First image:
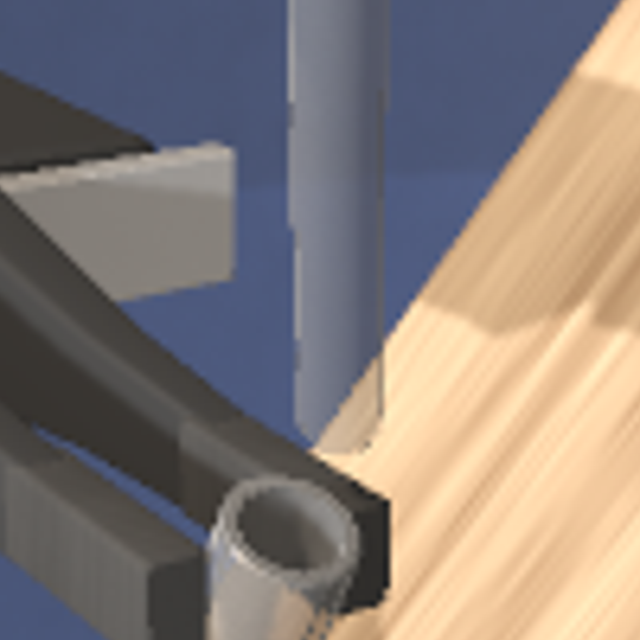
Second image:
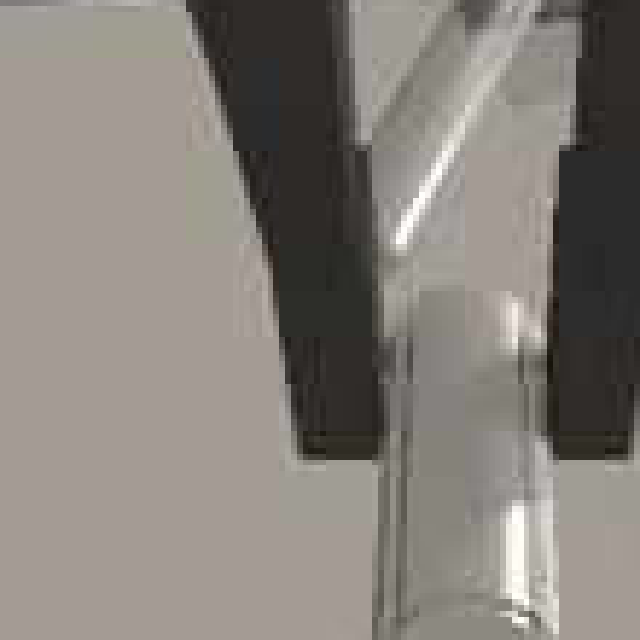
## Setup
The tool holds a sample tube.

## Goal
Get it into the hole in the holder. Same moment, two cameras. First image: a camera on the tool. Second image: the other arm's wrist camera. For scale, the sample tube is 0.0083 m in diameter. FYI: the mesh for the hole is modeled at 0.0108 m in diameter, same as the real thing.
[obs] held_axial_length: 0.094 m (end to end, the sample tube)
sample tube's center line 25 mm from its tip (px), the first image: (338, 243)
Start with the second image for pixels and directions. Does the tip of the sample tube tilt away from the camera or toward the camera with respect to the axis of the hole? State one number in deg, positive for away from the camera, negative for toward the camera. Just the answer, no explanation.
6
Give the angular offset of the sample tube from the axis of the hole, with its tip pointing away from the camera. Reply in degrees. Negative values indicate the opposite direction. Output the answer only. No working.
6
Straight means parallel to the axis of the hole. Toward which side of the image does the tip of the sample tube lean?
Left
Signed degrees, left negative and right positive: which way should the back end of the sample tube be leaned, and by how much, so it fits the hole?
-15°
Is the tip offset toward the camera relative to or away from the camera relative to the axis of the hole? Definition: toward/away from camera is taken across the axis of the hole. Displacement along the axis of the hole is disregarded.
toward
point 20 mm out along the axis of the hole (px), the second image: (465, 239)
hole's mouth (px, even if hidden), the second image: (465, 347)
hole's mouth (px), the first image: (292, 528)
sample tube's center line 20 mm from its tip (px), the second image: (419, 140)
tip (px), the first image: (340, 427)
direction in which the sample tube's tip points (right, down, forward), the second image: [-0.26, 0.71, -0.65]
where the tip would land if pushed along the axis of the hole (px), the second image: (354, 269)
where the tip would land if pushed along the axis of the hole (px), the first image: (333, 446)
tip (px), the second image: (356, 254)
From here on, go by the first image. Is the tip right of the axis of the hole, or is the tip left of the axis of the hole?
right
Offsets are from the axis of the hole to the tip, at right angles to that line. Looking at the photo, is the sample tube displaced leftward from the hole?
No
